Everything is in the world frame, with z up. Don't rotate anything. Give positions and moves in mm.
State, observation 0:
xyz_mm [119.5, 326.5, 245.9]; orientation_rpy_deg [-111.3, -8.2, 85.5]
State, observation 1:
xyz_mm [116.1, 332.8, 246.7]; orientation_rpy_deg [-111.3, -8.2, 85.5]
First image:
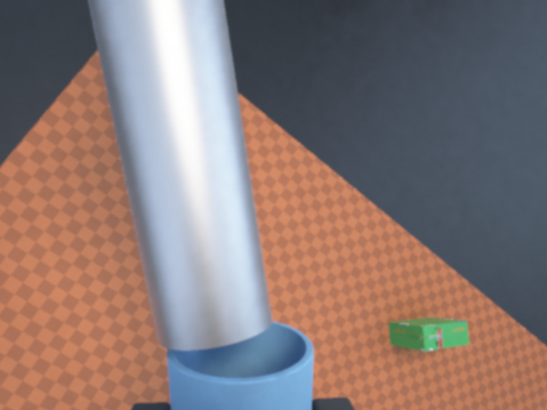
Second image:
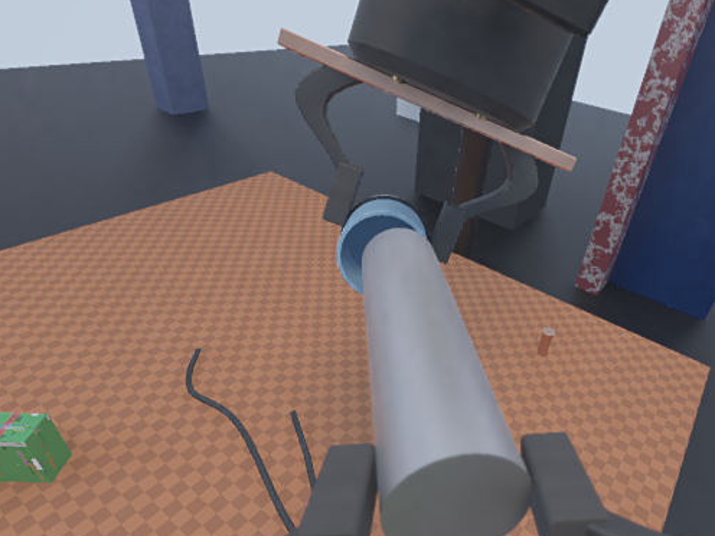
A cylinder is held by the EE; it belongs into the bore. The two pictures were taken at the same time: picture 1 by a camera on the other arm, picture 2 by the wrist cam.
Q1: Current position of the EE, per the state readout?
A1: [116.1, 332.8, 246.7]
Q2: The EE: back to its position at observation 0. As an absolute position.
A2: [119.5, 326.5, 245.9]
